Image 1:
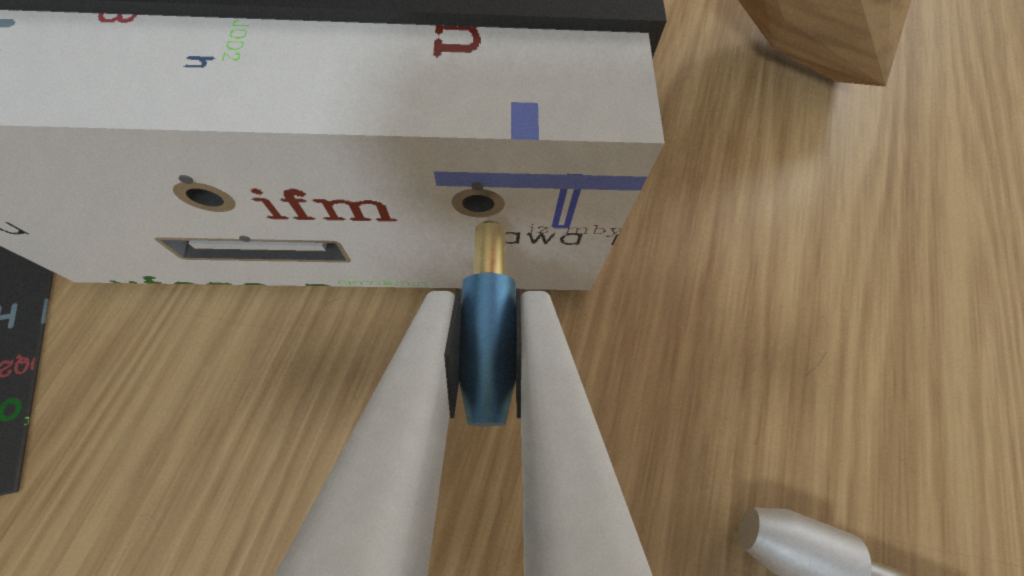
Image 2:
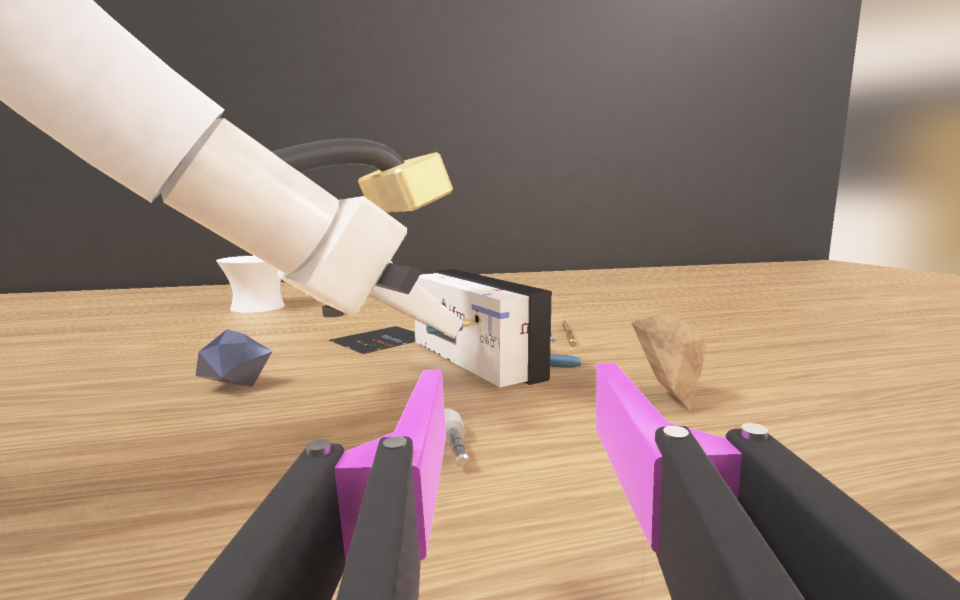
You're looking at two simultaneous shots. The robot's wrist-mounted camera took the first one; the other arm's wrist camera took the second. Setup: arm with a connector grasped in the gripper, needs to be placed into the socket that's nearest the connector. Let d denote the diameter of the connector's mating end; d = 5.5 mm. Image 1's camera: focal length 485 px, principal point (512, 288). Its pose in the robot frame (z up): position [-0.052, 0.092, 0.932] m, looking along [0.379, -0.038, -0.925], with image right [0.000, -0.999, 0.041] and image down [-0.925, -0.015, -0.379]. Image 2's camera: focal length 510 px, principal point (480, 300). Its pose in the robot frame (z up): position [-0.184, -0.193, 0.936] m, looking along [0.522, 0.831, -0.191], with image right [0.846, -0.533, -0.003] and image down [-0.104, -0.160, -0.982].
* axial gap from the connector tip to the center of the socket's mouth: 3.9 mm
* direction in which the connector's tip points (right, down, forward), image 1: [0.00, -0.93, 0.36]

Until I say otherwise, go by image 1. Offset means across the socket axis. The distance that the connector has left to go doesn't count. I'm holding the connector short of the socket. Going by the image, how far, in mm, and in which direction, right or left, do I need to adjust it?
2.3 mm, left

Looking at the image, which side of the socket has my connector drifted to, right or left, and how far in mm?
Right, 2.3 mm
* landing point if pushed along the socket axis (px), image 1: (490, 206)
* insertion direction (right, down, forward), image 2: [0.85, -0.10, 0.52]
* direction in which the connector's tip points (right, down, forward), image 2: [0.85, -0.12, 0.52]
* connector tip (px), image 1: (490, 226)

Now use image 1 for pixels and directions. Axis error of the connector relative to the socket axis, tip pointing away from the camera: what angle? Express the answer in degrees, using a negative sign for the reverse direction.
-1
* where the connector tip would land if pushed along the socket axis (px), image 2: (478, 321)
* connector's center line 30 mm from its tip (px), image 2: (434, 328)
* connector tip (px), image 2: (473, 321)
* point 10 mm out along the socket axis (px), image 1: (476, 253)
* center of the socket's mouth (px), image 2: (477, 318)
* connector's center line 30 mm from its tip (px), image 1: (487, 396)
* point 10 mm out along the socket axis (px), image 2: (464, 320)

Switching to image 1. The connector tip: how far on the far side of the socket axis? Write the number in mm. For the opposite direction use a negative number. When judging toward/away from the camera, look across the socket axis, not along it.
1.0

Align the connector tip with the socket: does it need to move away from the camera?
no
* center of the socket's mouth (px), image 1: (478, 203)
